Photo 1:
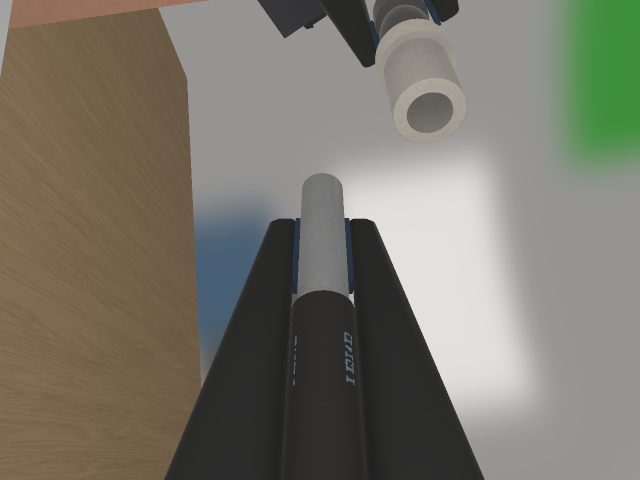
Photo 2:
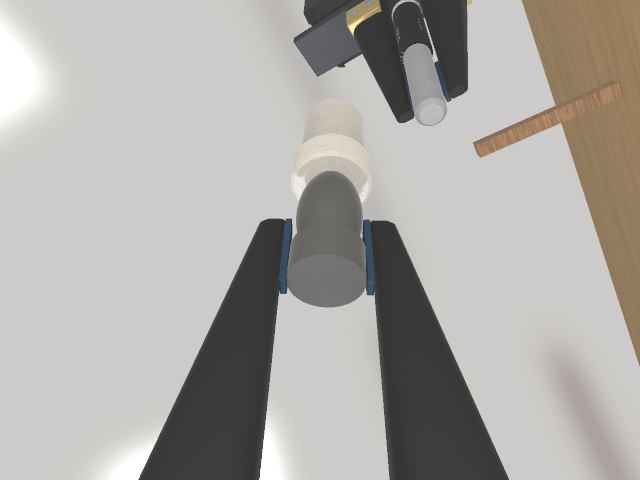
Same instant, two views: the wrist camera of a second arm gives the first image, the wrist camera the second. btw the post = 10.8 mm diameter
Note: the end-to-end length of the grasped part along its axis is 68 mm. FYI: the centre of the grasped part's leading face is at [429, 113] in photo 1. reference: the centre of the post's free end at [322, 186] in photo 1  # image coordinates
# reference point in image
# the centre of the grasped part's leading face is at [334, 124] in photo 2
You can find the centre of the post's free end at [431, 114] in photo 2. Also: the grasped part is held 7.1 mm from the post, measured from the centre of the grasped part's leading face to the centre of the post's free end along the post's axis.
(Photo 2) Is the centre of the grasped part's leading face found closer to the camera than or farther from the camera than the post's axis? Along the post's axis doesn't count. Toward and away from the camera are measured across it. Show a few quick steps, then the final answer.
Photo 2: leading end at [334, 124], post at [431, 114]
Photo 1: leading end at [429, 113], post at [322, 186]
Let g be the gap along the axis, d the offset away from photo 2's camera, and s the offset to the right in photo 2
s ≈ -31.8 mm
In photo 2 it looks -6.0 mm out along the axis: 0.56 g + 0.82 d + 0.14 s = -6.0
In photo 1 it looks 18.4 mm out along the axis: 0.59 g - 0.76 d - 0.28 s = 18.4
Solving: g = 7.3 mm, d = -6.9 mm
Answer: closer

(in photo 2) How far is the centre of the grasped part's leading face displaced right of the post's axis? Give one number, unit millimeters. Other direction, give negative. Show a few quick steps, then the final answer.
Leading end at [334, 124], post at [431, 114]
Gap along the axis ≈ 7.1 mm
Pushed straight on, it lands at [334, 112]
Its miss has a component of 96.4 px left
Scale that way ≈ 3.03 px/mm
Offset = 96.4 / 3.03 = 31.8 mm
Answer: -31.8

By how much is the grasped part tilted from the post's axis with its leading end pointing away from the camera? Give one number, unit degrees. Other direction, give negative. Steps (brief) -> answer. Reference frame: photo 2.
If it were straight, the grasped part would be seen about 34° from end-on
It's seen about 31° from end-on
Its rear end leans 34 - 31 = 3° closer to the camera, so its leading end points farther from the camera
Answer: +3

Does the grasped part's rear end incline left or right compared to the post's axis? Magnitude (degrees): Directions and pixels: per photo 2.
left, 1°
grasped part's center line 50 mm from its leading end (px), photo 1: [404, 32]
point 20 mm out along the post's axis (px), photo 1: [322, 147]
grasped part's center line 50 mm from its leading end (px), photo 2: [328, 229]
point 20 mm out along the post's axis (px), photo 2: [440, 150]
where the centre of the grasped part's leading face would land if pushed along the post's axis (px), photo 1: [434, 127]
